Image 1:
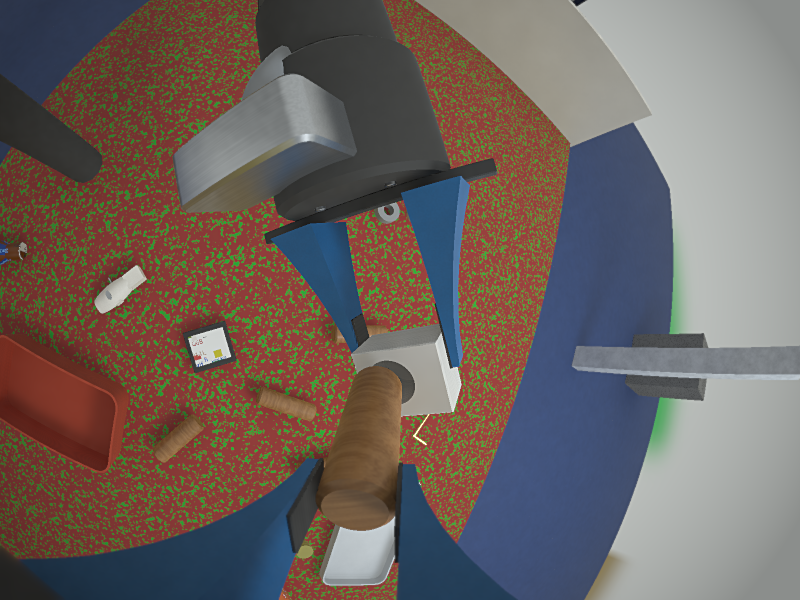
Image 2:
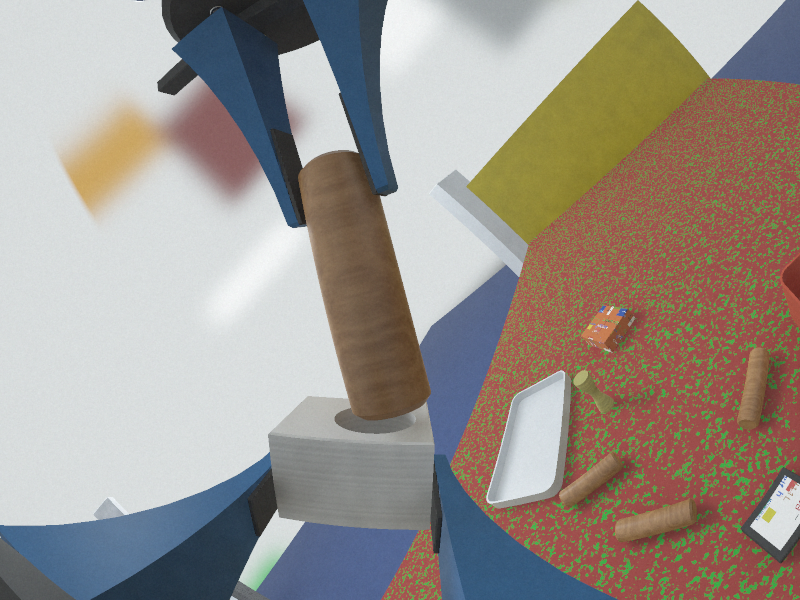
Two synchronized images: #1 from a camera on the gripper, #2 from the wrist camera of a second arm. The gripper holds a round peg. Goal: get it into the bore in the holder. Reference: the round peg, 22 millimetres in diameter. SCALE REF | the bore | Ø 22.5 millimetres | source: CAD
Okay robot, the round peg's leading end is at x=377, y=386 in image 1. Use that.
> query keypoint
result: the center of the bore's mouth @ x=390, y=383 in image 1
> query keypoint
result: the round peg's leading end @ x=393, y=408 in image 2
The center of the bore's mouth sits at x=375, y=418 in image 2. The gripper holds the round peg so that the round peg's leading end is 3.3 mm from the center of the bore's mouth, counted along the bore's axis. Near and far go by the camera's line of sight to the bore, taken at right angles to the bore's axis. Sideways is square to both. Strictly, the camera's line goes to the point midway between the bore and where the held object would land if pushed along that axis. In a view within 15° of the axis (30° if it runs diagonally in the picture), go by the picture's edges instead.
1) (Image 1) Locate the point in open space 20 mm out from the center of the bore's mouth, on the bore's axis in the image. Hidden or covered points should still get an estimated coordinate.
x=374, y=406
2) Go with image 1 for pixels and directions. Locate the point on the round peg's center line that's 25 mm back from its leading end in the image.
x=371, y=417
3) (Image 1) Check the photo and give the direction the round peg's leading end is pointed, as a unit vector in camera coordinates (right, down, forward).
[0.02, -0.23, 0.97]
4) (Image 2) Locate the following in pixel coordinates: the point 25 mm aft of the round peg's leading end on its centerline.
x=369, y=319
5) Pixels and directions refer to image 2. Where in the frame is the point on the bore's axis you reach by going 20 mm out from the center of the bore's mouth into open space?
x=375, y=347
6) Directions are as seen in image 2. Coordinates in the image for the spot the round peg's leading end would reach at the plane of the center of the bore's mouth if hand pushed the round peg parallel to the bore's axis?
x=393, y=419
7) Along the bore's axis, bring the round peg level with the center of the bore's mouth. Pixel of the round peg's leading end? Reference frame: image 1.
x=379, y=382
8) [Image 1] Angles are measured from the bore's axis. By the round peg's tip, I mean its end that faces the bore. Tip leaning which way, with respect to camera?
Away from the camera.
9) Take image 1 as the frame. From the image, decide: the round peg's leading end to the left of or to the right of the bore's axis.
left
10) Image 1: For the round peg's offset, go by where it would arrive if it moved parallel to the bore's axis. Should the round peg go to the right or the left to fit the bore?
It should go to the right.
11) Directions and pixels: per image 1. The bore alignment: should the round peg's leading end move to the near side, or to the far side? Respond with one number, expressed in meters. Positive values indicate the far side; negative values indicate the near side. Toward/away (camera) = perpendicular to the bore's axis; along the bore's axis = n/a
-0.0032
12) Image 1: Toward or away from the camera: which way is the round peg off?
Away from the camera
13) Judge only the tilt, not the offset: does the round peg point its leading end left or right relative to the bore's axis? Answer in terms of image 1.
left
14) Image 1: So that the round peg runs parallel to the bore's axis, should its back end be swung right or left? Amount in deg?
13° left
